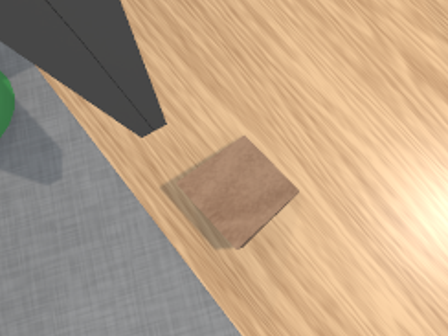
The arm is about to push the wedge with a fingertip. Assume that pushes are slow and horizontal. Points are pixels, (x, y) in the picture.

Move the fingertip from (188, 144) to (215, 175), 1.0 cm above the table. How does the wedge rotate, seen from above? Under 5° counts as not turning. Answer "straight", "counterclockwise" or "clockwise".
straight
